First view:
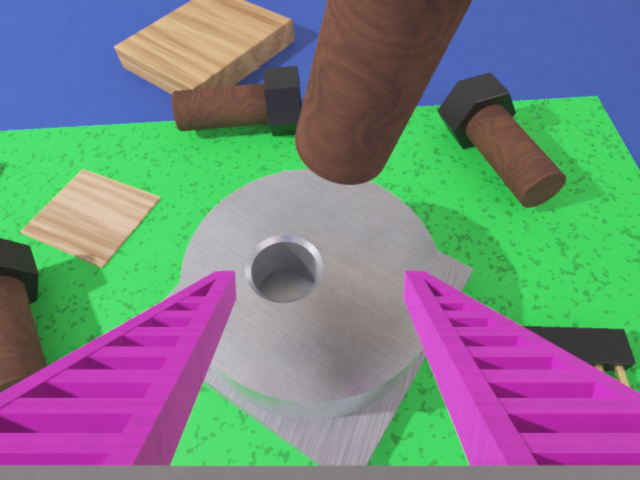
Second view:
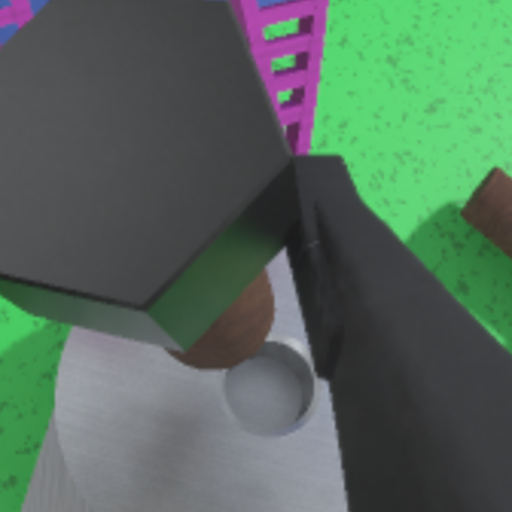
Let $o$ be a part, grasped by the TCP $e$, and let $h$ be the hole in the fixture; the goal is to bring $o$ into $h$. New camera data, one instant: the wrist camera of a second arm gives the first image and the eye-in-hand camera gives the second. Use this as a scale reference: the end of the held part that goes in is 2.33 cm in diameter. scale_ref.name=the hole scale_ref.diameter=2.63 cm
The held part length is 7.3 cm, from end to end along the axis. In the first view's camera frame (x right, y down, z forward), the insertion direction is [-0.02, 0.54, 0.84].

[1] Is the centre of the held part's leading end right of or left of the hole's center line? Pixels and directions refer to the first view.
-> right
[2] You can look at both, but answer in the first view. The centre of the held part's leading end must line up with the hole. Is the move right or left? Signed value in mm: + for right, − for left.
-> -17.9
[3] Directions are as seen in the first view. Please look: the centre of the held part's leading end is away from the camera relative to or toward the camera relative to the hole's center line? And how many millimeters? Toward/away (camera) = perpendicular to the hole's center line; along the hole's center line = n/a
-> 8.5 mm toward
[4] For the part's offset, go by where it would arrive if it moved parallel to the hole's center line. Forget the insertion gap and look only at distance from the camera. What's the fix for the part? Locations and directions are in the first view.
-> Move it away from the camera.
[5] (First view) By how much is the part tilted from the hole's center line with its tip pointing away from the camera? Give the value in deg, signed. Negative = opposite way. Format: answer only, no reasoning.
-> +3
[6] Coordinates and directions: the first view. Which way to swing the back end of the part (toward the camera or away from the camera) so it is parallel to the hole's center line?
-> away
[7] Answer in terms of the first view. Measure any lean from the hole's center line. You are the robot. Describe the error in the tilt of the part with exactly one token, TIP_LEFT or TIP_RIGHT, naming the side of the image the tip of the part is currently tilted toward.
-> TIP_LEFT
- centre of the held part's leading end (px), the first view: [341, 145]
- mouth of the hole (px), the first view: [284, 267]
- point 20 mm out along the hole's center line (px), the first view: [281, 240]
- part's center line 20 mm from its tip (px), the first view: [365, 82]
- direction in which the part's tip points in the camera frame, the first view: [-0.20, 0.48, 0.85]
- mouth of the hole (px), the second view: [270, 384]
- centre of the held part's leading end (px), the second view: [213, 309]
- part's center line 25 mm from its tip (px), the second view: [188, 269]
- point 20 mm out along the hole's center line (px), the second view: [279, 372]
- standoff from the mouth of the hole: 75.8 mm
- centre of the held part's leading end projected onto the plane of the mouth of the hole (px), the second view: [201, 378]
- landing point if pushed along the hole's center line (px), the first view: [330, 286]
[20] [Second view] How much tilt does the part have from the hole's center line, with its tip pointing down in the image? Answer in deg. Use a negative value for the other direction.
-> 0
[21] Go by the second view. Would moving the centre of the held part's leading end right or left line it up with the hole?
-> right
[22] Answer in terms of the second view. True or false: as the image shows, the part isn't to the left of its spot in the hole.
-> False
